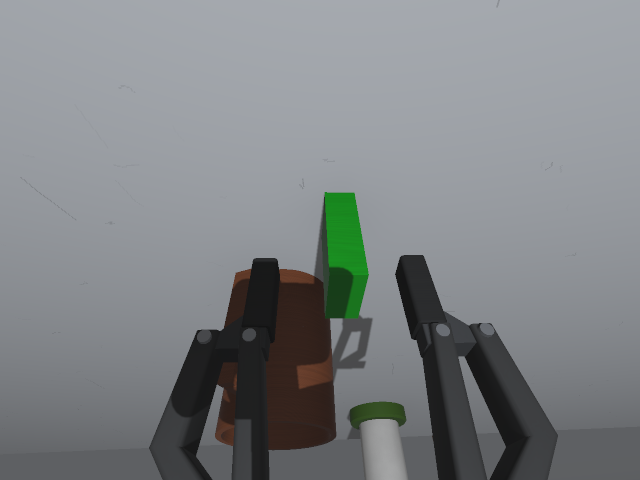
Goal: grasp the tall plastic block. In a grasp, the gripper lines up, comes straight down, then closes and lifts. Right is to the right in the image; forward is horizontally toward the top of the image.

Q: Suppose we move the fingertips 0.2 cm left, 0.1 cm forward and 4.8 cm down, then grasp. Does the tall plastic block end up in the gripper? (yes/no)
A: no

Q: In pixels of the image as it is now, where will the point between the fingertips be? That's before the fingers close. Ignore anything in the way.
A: (328, 197)

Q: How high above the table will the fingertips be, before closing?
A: 1.6 cm
